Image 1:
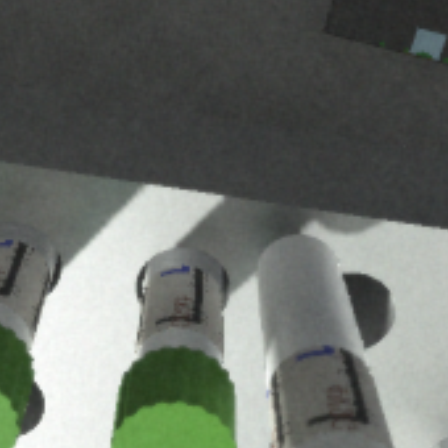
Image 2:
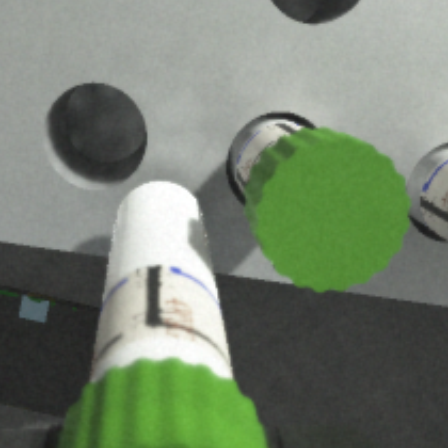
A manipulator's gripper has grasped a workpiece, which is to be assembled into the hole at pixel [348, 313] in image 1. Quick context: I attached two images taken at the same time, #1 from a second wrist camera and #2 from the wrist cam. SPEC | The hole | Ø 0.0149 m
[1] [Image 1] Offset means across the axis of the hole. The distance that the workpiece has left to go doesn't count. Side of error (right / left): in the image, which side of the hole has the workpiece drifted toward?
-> Left
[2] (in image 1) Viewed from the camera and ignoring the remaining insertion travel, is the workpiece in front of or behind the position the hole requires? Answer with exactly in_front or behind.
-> in_front
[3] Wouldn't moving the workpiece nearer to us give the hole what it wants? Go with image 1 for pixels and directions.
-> No
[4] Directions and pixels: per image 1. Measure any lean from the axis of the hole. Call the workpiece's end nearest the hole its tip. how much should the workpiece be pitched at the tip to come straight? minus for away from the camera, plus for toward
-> +5°
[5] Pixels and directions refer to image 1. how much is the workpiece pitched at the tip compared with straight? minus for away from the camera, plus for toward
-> -5°
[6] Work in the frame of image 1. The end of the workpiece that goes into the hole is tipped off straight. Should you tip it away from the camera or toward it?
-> toward
